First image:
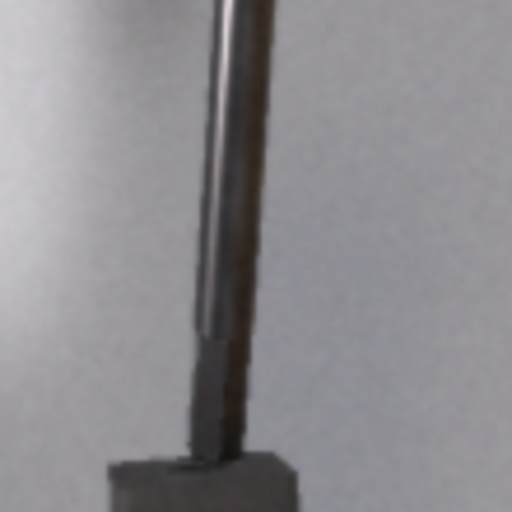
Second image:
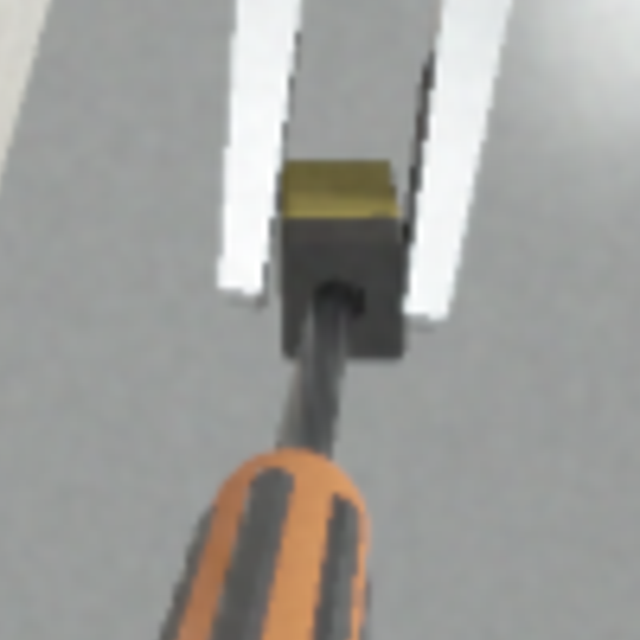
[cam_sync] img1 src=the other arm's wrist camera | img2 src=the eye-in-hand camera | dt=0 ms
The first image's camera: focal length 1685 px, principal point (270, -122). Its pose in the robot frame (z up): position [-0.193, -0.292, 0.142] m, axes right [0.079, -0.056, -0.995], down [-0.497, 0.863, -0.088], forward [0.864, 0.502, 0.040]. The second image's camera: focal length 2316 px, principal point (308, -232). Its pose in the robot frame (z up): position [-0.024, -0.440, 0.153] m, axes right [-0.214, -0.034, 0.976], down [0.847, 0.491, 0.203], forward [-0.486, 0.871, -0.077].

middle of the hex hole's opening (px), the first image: (199, 468)
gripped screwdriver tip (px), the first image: (215, 455)
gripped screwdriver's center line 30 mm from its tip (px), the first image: (239, 80)
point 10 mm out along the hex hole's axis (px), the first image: (193, 338)
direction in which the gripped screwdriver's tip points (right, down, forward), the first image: [-0.07, 1.00, 0.02]
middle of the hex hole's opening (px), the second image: (344, 301)
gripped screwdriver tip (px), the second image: (333, 299)
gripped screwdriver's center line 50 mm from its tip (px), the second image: (310, 419)
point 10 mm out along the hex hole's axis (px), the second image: (348, 342)
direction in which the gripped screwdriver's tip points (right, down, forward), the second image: [0.05, 0.01, 1.00]
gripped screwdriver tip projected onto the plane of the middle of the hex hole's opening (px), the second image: (333, 295)
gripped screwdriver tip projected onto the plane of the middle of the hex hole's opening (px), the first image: (215, 468)
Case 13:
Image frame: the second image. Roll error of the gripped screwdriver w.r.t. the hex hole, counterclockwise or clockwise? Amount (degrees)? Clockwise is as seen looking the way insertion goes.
Can't tell exactly from this view: somewhere between 14 degrees clockwise and 24 degrees counterclockwise. I'd look again from closer, or from another side.
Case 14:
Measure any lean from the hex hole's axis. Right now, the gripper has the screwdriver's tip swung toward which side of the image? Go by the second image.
Right
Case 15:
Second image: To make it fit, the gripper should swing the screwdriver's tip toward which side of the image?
Left
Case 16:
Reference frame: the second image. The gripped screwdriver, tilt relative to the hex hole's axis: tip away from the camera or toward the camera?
away
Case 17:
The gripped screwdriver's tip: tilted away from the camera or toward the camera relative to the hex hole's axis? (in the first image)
away
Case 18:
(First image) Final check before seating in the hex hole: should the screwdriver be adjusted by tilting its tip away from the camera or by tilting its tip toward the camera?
It should be adjusted by tilting its tip 13° toward the camera.
